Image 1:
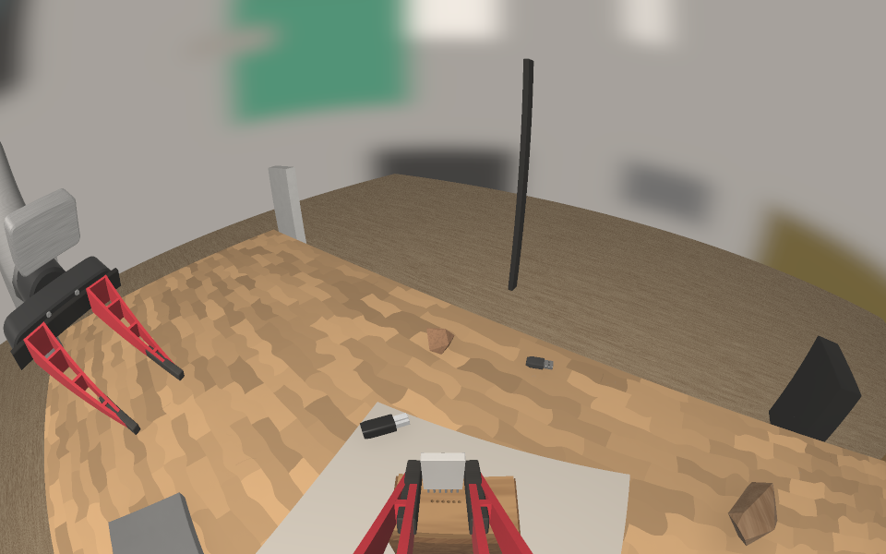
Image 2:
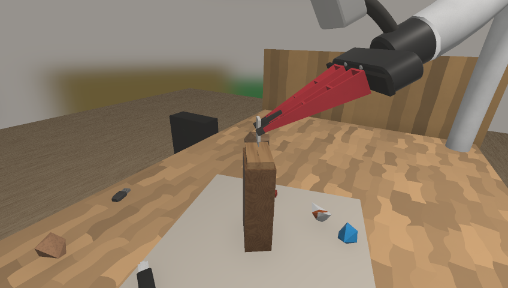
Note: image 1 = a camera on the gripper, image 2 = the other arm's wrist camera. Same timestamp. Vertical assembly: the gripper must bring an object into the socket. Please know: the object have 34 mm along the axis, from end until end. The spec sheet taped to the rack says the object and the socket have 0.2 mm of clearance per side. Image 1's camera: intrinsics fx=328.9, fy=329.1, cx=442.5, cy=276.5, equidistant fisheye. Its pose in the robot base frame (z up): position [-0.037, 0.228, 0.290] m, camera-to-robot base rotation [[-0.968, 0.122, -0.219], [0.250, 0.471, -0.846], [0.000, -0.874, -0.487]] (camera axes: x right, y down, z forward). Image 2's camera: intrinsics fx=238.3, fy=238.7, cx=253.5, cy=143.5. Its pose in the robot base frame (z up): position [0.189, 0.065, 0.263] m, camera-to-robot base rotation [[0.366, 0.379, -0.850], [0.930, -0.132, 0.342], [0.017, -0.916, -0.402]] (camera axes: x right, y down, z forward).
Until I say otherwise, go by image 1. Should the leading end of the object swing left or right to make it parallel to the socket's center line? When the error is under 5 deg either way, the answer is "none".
none

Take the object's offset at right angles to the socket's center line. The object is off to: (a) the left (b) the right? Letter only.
a

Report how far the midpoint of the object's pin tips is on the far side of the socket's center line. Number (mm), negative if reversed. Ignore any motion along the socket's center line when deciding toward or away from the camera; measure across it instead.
0.1
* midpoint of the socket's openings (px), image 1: (445, 501)
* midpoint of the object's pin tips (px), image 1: (443, 492)
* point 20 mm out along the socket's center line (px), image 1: (446, 484)
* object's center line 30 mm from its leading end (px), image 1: (443, 461)
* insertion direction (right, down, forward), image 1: [0.00, 0.87, 0.49]
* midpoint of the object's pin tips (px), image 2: (257, 144)
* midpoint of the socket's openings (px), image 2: (257, 153)
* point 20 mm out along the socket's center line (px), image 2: (258, 137)
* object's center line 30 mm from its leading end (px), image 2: (258, 121)
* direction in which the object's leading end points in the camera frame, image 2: [-0.02, 0.92, 0.40]
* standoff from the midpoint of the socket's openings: 11.7 mm
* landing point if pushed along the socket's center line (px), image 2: (257, 153)
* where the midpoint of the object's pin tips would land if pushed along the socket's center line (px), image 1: (443, 501)
